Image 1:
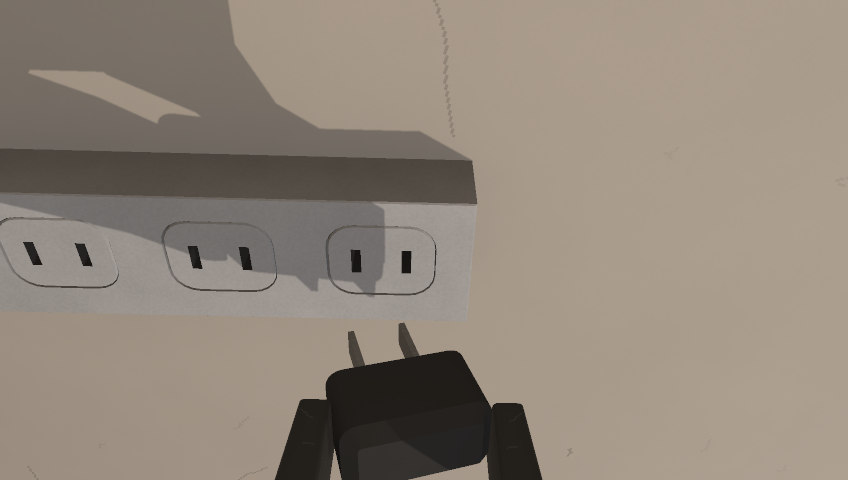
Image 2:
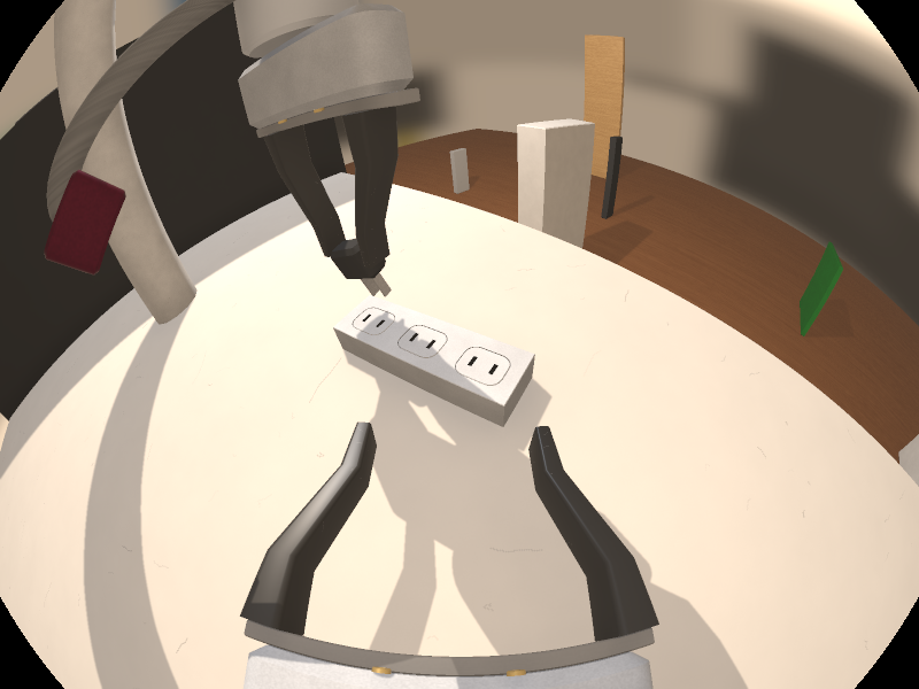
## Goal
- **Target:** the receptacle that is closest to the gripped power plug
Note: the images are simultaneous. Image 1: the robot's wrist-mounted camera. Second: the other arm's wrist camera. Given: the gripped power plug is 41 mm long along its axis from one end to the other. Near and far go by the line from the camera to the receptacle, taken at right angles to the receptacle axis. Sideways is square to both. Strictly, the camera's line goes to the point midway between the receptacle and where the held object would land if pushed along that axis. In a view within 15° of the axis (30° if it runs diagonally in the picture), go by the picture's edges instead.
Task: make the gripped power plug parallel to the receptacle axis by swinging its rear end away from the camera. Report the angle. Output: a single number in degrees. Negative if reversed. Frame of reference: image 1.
10.8
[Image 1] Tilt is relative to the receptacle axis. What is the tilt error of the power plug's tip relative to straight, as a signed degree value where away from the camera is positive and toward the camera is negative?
+10.8°
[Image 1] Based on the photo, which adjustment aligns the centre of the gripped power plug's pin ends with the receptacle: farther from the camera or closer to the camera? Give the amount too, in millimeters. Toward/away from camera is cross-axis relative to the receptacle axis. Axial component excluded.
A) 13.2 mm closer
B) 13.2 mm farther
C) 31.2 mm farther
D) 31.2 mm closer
A
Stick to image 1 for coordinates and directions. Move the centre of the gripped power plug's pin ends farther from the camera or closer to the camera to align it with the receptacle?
closer
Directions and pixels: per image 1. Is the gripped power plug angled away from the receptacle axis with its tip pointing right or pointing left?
left
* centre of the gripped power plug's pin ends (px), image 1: [376, 336]
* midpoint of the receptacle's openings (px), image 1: [381, 261]
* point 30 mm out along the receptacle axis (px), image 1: [373, 348]
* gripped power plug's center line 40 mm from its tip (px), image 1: [421, 454]
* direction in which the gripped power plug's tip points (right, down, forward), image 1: [-0.28, -0.44, 0.85]
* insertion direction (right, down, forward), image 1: [0.00, -0.59, 0.81]
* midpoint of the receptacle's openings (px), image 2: [373, 320]
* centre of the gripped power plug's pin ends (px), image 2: [382, 293]
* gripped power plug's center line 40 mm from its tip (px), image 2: [347, 245]
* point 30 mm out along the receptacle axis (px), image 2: [360, 283]
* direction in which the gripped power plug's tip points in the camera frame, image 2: [0.40, 0.64, 0.65]
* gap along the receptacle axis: 13.4 mm
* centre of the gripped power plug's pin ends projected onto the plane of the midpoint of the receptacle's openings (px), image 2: [386, 309]
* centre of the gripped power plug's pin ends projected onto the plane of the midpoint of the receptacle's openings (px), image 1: [379, 300]
